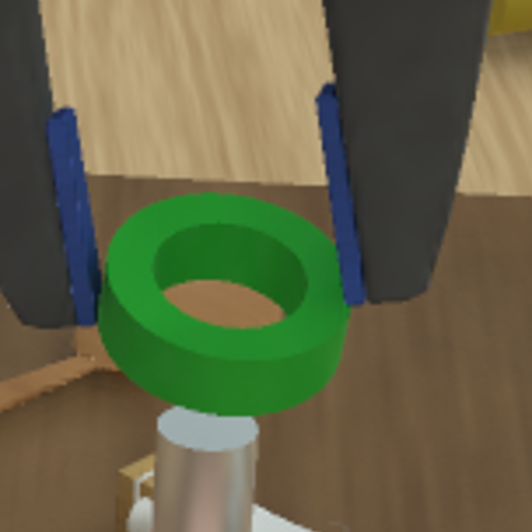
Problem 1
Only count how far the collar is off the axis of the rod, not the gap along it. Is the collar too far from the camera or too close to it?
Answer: Too far from the camera, by 1.6 mm.
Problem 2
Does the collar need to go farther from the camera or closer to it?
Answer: Closer to the camera, by 1.6 mm.
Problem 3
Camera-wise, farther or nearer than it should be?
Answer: Farther
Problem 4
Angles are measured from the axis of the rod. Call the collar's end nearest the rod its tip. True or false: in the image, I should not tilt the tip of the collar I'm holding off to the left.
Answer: True
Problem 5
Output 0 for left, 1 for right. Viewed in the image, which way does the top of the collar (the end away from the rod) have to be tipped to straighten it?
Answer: 0
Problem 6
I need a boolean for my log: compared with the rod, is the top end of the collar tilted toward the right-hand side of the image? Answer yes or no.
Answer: yes
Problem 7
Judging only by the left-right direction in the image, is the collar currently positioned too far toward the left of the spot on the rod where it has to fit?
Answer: No
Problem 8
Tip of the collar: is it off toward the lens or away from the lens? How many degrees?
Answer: Away from the lens, 16°
